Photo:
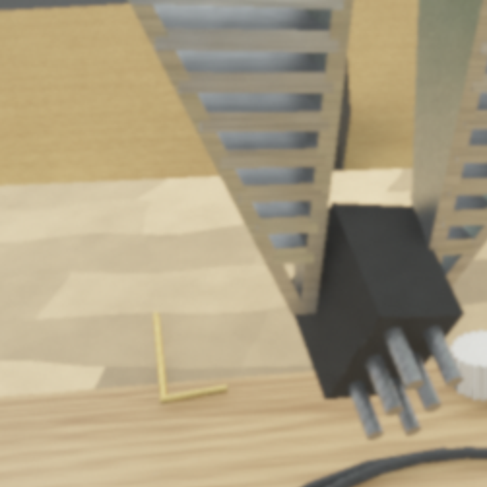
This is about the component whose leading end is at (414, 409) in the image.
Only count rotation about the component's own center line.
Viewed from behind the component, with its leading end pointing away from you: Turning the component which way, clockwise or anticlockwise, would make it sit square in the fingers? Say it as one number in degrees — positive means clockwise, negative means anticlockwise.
+13

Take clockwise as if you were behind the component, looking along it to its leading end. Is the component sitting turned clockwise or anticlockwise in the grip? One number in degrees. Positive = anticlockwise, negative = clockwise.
+13

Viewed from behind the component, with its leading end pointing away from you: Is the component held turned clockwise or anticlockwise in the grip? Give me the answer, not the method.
anticlockwise
